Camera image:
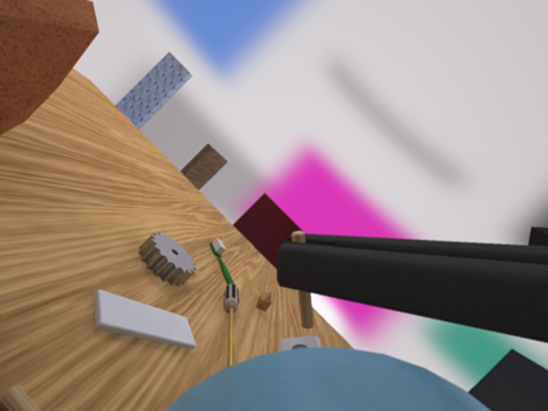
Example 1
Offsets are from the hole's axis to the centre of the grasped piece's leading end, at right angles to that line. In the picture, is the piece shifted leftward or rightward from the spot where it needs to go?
It's shifted rightward.
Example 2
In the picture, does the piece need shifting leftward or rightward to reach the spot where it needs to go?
It needs shifting leftward.
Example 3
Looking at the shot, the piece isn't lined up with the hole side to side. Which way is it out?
Right
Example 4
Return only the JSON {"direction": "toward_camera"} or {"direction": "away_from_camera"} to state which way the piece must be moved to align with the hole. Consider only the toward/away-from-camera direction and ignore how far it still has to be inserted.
{"direction": "away_from_camera"}
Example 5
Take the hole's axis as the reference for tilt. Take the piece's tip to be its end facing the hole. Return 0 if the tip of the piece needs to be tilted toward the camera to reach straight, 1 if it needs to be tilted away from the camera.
0
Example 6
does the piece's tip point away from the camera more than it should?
yes
